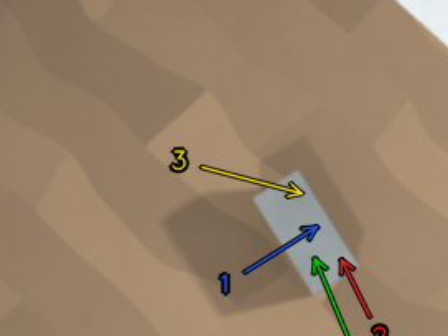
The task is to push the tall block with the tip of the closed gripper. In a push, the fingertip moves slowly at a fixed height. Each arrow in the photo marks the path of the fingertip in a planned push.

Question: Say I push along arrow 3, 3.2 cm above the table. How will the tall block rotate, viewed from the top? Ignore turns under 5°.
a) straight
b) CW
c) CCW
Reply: b
